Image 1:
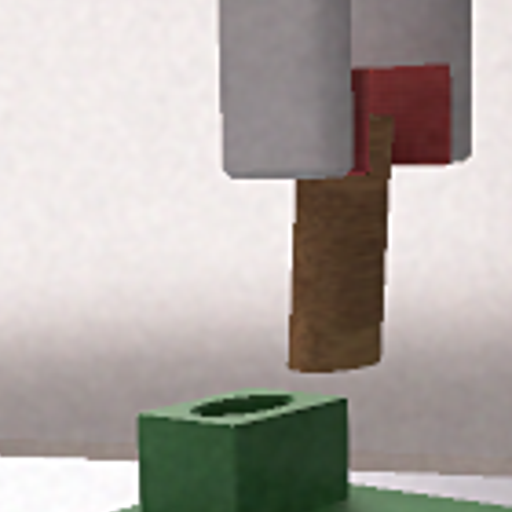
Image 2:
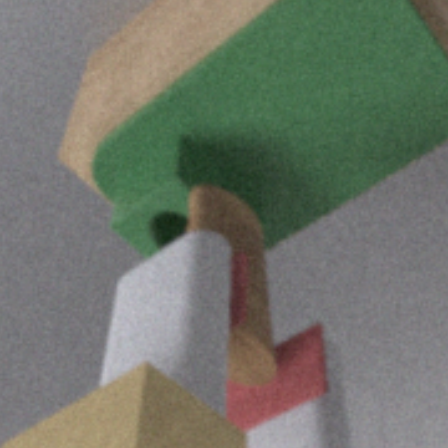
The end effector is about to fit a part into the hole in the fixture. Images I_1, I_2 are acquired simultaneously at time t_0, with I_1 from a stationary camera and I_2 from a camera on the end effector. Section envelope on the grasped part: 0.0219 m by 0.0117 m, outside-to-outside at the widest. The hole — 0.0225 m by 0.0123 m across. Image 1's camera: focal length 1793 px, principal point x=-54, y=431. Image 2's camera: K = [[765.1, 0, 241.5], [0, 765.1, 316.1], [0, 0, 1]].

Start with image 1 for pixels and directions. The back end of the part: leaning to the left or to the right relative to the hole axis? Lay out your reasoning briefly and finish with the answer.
Leading end at x=334, y=363
30 mm back along its center line: x=342, y=190
If it were straight, that would be at x=332, y=190
The difference has a component of 10.4 px to the right
At about 5.97 px/mm, that's 10.4 / 5.97 = 1.7 mm
Its back end leans asin(1.7 / 30) = 3° that way, so its leading end points to the left
Answer: Right
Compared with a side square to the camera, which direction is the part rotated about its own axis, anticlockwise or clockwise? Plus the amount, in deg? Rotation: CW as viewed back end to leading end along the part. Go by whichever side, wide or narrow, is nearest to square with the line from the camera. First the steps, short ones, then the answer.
Across its leading end, its midline runs from x=307, y=358 to x=362, y=367
Square to the camera, that would run from x=301, y=362 to x=368, y=364
So it's rolled about 36° clockwise
Answer: Clockwise, 36°
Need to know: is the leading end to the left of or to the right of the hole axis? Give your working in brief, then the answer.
Leading end at x=334, y=363, hole at x=243, y=405
Gap along the axis ≈ 8.2 mm
Pushed straight in, it lands at x=335, y=409
Its miss has a component of 92.4 px to the right
Scale that way ≈ 5.71 px/mm
Offset = 92.4 / 5.71 = 16.2 mm
Answer: Right
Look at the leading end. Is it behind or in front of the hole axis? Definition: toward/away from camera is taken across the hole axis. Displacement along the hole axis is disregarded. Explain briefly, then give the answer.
Image 1: leading end at x=334, y=363, hole at x=243, y=405
Image 2: leading end at x=227, y=219, hole at x=189, y=244
Let g be the gap along the axis, d the offset away from image 1's camera, and s the offset to the right in image 1
s ≈ 16.2 mm
In image 1 it looks 6.9 mm out along the axis: 0.98 g + 0.17 d = 6.9
In image 2 it looks 8.0 mm across the axis (right is positive): -0.99 d + 0.11 s = 8.0
Solving: g = 8.1 mm, d = -6.3 mm
Answer: In front
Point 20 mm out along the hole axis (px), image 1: x=240, y=295
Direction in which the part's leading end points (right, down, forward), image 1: [0.00, 0.97, 0.23]
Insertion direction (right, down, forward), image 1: [0.06, 0.98, 0.18]
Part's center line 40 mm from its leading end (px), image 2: x=231, y=343
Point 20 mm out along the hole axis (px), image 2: x=184, y=301
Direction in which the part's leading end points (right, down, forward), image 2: [-0.04, -0.68, 0.74]
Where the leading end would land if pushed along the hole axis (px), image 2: x=227, y=197
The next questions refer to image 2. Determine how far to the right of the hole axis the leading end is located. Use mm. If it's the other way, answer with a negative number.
8.6
